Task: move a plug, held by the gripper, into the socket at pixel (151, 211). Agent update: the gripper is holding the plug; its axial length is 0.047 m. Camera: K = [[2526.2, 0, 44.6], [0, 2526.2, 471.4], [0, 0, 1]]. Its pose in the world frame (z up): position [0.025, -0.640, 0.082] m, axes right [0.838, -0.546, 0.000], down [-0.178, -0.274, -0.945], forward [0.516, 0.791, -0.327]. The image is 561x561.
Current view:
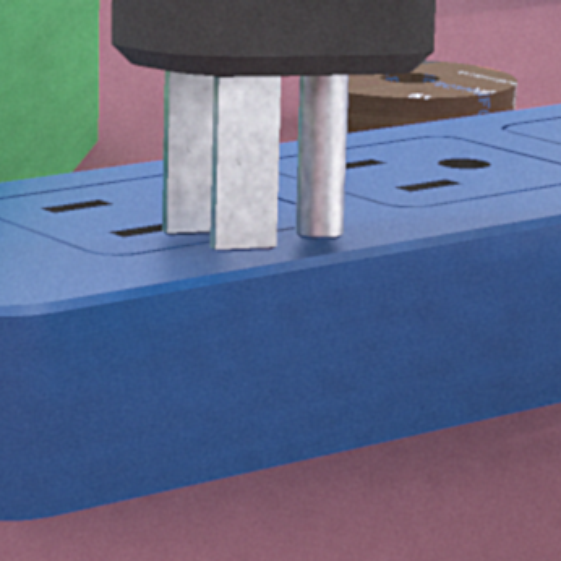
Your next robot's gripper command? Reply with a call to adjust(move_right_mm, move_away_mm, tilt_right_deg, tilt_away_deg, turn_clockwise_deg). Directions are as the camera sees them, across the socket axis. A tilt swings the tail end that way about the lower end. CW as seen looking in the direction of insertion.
adjust(-11.7, 14.5, 0, -6, -14)
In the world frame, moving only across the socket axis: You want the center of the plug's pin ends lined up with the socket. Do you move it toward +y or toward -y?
+y
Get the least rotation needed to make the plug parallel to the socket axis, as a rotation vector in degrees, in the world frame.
[5, -4, 0]
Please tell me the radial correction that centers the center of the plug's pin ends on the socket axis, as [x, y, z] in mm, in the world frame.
[-0.7, 18.7, 0.0]
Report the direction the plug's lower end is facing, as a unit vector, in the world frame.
[-0.06, -0.09, -0.99]
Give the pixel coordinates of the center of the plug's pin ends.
[265, 240]
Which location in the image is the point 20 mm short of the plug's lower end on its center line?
[270, 36]
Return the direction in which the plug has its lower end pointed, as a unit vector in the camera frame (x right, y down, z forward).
[-0.01, 0.98, 0.22]
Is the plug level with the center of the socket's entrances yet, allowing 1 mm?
yes
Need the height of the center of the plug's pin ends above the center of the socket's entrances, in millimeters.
0.7 mm
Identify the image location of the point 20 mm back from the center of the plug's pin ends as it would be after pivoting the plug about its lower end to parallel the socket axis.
[271, 39]
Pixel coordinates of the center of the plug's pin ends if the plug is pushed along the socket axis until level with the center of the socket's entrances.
[265, 247]
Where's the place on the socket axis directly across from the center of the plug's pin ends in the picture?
[151, 205]
